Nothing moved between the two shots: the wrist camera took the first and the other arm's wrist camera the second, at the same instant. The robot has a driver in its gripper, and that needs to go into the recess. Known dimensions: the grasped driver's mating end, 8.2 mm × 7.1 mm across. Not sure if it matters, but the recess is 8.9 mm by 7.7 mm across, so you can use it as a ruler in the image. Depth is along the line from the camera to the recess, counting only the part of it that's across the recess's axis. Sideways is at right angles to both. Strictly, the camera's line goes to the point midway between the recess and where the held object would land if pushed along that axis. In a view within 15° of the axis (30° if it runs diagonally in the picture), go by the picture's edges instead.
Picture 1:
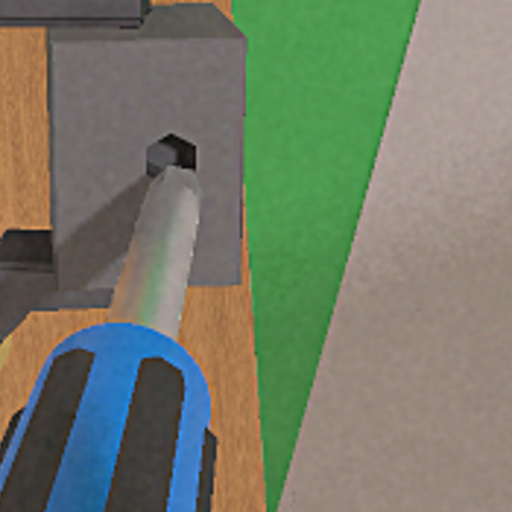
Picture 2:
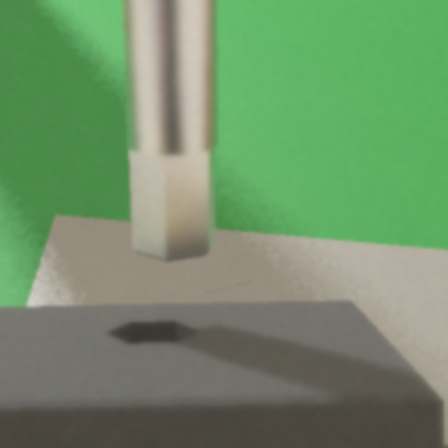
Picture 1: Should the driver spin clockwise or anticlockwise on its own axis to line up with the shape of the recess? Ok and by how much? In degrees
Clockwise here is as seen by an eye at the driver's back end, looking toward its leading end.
19 deg clockwise
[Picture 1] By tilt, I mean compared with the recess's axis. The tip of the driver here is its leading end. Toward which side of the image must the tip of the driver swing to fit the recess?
Left
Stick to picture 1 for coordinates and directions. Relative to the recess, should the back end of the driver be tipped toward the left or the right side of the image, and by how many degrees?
Toward the right side, 10 degrees
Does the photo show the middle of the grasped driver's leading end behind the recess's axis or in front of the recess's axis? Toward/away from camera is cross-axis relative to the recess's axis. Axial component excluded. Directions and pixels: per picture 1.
Behind
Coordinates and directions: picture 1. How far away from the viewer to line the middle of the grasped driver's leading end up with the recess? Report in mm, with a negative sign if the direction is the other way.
-2.0
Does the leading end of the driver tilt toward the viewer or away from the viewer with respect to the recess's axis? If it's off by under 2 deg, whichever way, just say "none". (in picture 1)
Away
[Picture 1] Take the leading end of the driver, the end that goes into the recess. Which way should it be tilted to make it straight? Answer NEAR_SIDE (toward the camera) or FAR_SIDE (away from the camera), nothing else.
NEAR_SIDE
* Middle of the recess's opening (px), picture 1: [171, 160]
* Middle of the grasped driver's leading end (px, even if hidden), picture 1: [176, 188]
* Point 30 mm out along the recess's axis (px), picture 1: [198, 222]
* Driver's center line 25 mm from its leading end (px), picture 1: [162, 244]
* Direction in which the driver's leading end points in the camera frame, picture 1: [0.16, -0.29, 0.94]
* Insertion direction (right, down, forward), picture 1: [-0.03, -0.30, 0.95]
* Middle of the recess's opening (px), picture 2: [152, 331]
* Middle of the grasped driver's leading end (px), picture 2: [174, 247]
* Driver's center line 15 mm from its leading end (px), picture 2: [171, 89]
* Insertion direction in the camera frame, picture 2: [0.02, 1.00, 0.08]
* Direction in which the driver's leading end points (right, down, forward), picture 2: [0.02, 0.96, 0.27]
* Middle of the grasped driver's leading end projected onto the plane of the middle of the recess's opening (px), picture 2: [175, 331]
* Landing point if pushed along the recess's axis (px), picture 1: [170, 173]
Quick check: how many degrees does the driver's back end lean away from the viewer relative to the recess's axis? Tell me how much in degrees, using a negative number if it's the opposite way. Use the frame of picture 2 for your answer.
-11
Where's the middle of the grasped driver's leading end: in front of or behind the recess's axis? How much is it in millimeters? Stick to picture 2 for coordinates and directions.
0.1 mm in front
